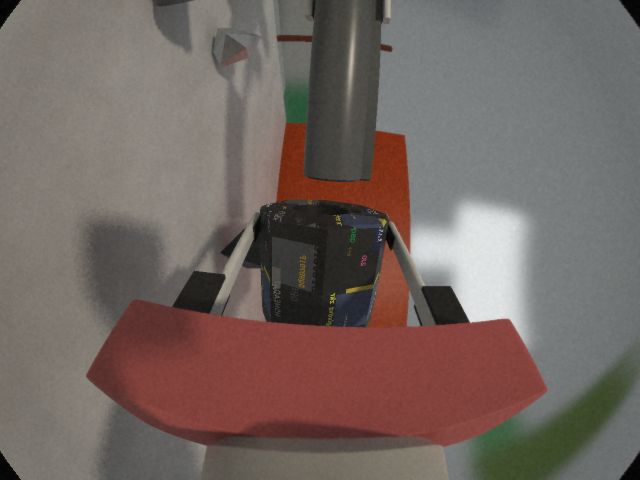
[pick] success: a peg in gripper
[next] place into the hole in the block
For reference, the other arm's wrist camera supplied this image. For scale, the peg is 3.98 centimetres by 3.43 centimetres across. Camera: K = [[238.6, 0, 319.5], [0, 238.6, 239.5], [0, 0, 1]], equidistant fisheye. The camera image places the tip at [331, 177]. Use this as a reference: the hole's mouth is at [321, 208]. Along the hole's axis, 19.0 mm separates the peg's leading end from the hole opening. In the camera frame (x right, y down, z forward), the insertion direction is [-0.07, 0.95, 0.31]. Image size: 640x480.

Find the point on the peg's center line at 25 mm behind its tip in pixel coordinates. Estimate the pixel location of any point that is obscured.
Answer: [335, 135]
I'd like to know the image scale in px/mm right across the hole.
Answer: 1.6
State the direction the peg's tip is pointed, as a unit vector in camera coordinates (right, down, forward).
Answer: [-0.06, 0.92, 0.39]
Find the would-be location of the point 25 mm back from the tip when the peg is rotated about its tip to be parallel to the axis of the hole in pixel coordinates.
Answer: [335, 136]
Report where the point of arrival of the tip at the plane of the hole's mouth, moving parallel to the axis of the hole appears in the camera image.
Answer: [329, 208]
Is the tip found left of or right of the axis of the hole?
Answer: right
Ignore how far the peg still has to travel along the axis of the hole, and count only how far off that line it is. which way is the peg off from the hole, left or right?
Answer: right
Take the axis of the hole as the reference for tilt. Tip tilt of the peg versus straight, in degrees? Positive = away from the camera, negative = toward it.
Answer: +5°
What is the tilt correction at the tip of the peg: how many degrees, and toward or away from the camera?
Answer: 5° toward the camera
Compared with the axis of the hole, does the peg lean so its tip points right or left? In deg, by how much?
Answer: 0 deg
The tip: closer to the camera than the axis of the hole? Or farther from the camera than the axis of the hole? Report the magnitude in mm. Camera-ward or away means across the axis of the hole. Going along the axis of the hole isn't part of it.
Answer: Unclear from this view: somewhere between 0 mm and 14 mm farther. I'd look again from closer, or from another side.
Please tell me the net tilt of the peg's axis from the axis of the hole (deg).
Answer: 5
